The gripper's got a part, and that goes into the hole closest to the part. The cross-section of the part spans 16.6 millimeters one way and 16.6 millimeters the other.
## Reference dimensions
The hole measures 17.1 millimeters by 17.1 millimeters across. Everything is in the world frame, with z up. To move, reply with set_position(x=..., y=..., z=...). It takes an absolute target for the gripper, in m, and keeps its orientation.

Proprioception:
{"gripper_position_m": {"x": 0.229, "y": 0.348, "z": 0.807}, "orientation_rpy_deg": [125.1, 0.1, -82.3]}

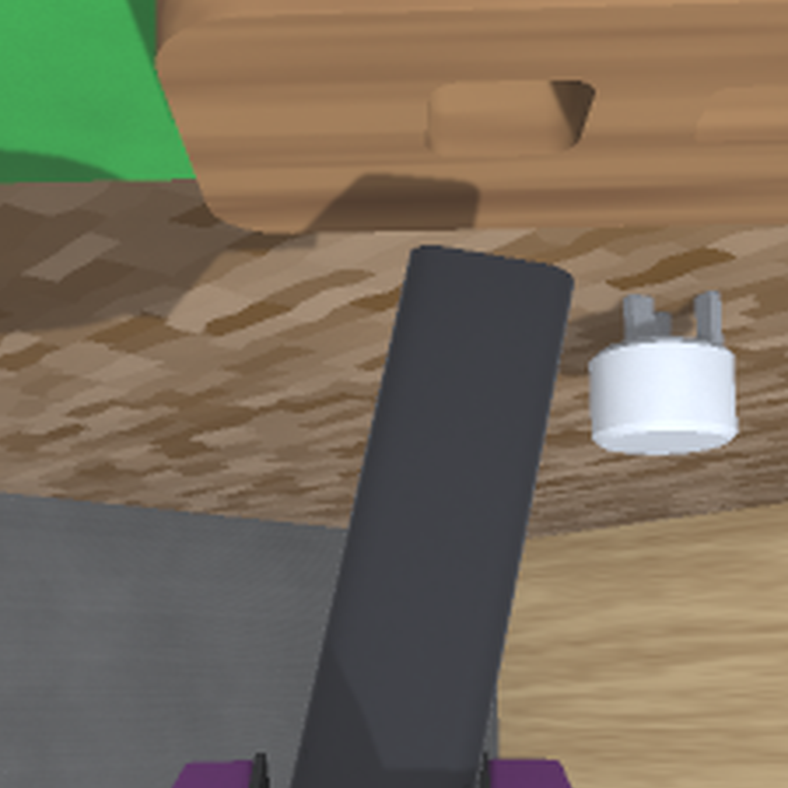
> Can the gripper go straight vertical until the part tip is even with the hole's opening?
set_position(x=0.229, y=0.348, z=0.787)
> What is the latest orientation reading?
[125.1, 0.1, -82.3]
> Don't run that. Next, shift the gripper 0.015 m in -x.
set_position(x=0.214, y=0.348, z=0.807)
